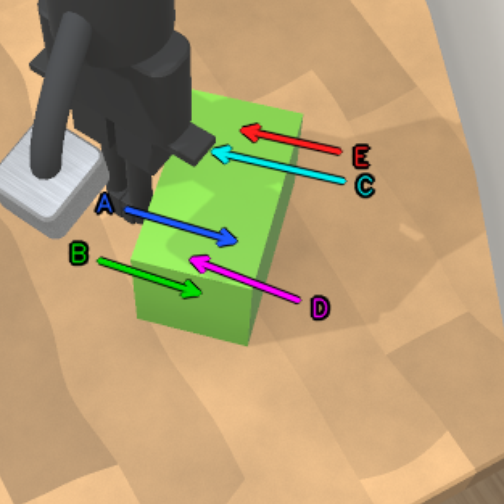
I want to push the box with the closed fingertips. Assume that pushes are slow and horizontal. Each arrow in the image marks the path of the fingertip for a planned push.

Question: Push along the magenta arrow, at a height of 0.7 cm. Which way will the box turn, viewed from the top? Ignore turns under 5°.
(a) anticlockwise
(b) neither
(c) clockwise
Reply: c

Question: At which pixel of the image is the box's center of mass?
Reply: (219, 217)

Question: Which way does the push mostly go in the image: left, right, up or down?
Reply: left

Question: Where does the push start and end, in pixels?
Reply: From (297, 300) to (192, 259)
